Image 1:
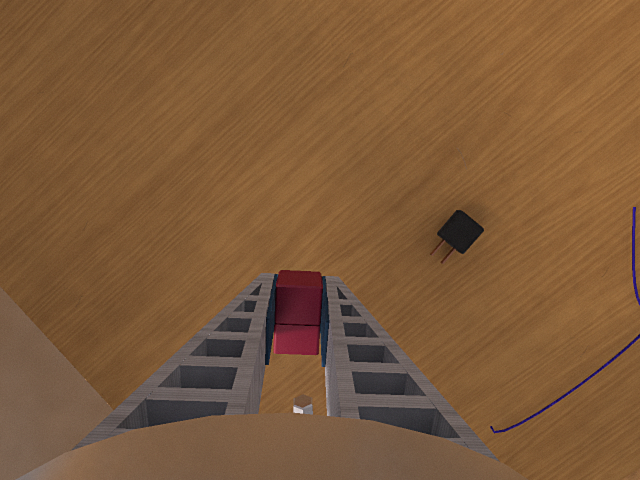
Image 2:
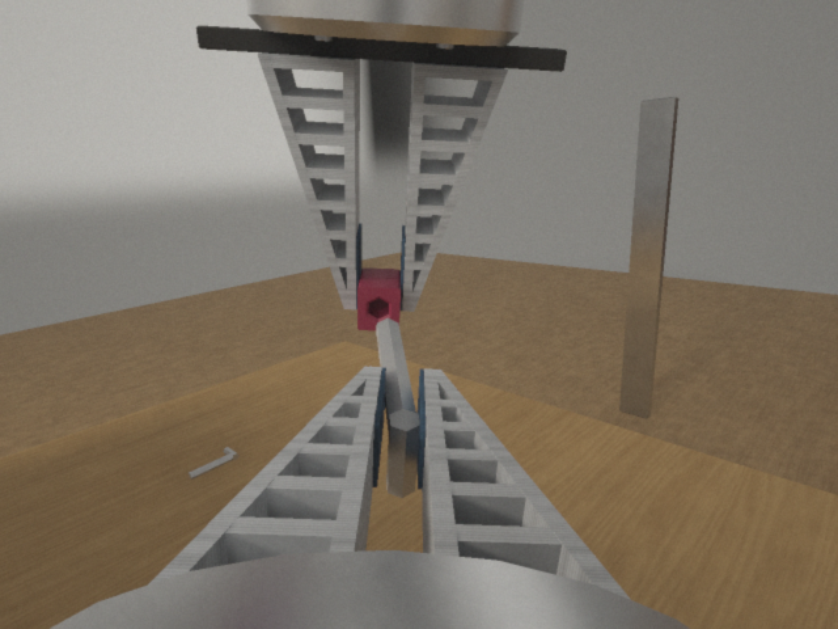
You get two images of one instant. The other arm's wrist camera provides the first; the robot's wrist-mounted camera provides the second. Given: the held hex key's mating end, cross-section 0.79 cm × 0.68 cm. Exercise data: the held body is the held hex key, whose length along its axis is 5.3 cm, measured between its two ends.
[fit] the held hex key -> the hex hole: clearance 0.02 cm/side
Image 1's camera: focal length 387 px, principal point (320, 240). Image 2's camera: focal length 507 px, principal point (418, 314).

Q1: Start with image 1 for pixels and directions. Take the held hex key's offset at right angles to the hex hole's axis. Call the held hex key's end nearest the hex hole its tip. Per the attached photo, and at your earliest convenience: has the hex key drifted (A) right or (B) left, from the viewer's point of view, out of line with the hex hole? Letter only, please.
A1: A
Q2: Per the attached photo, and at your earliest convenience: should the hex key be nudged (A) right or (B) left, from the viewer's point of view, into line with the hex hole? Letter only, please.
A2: B
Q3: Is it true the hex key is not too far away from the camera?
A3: Yes
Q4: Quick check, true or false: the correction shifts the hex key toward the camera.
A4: False
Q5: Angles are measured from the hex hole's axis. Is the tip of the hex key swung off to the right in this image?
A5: No.
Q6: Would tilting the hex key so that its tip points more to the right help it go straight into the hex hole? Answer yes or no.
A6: yes
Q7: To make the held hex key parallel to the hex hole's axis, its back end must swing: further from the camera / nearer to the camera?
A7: nearer
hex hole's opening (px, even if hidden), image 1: (296, 342)
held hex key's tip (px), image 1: (302, 400)
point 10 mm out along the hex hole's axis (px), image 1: (295, 367)
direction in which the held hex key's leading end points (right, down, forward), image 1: [-0.03, -0.94, -0.33]
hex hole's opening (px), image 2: (378, 309)
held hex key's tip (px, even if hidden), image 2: (387, 327)
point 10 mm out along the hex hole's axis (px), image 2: (377, 320)
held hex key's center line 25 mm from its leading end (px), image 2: (394, 373)
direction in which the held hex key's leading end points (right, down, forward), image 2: [-0.13, -0.48, 0.87]
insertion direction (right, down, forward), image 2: [-0.04, -0.37, 0.93]
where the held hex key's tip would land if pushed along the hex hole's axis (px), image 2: (388, 303)
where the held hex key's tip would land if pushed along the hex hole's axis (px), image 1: (306, 346)
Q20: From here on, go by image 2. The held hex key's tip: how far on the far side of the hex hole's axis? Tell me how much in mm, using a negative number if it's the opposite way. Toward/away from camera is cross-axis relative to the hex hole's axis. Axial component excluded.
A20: -2.5
